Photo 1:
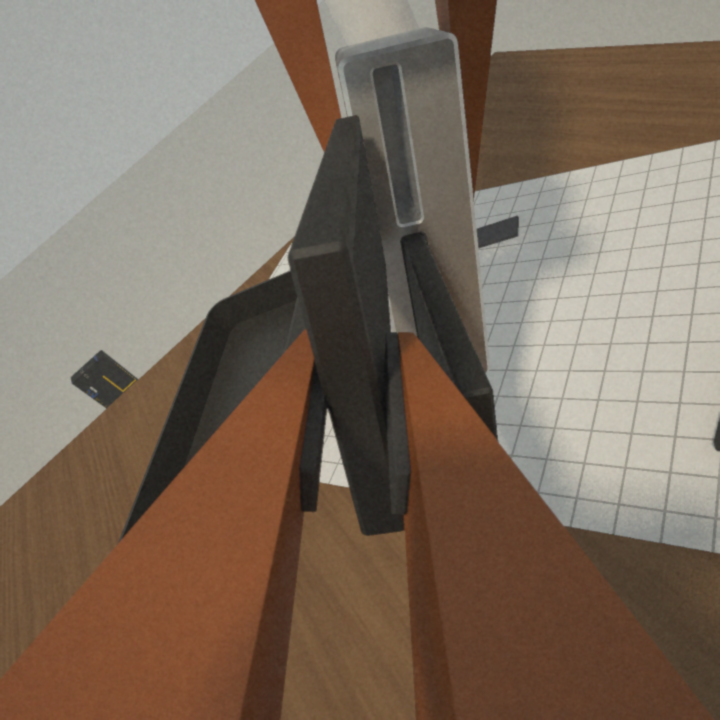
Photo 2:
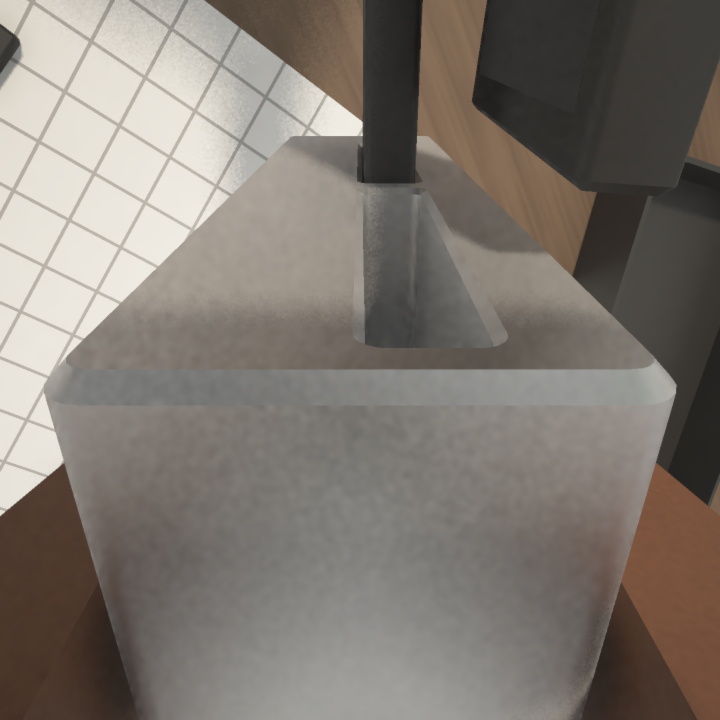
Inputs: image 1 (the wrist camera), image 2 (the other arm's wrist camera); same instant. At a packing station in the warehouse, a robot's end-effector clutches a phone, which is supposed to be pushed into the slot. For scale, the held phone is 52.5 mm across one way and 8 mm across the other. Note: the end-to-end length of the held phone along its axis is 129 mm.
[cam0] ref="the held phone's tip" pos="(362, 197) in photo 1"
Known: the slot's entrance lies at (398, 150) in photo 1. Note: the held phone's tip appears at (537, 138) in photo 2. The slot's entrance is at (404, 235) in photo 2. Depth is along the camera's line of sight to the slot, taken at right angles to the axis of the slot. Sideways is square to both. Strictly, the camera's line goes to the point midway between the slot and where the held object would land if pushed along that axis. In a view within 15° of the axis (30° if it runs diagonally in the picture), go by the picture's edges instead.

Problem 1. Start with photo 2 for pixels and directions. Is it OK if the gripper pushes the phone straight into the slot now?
Not yet. Tilt the phone's tail end 4° left and 3° away from the camera, pivoting on its tip. Move the phone 13.6 mm left and 13.2 mm towards the camera. Then guide it straight in.
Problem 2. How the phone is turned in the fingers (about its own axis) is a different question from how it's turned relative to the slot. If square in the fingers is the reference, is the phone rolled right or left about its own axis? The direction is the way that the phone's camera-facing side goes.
right
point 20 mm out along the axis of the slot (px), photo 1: (406, 164)
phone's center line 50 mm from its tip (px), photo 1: (360, 243)
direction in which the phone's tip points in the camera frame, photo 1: [0.01, -0.50, 0.87]
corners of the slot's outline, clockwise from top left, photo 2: (362, 188), (420, 188), (499, 342), (365, 342)
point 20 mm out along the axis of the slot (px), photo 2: (411, 14)
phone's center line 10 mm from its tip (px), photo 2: (558, 38)
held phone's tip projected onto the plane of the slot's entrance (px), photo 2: (528, 213)
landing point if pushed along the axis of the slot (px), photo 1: (360, 190)
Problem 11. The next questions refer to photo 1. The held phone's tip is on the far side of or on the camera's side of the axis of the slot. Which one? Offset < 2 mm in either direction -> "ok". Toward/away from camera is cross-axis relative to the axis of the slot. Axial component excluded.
far side
